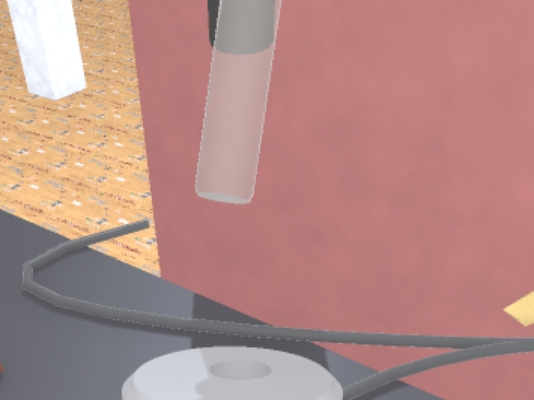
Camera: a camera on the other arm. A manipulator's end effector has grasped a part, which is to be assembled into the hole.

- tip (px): [223, 198]
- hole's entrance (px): [240, 369]
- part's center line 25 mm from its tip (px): [249, 8]
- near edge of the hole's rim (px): [240, 379]
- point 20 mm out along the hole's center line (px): [242, 229]
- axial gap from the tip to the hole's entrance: 23.8 mm
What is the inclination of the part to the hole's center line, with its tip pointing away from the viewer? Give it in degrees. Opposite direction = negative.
-12
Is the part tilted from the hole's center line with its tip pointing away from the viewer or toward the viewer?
toward
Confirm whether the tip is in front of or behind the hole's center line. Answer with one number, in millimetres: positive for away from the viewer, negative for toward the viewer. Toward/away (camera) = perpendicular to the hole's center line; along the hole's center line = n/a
3.1
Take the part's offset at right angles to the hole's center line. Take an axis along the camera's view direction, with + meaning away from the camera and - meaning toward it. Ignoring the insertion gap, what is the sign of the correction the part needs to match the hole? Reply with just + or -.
-
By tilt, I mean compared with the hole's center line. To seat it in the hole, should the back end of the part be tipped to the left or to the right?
left
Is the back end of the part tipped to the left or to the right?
right
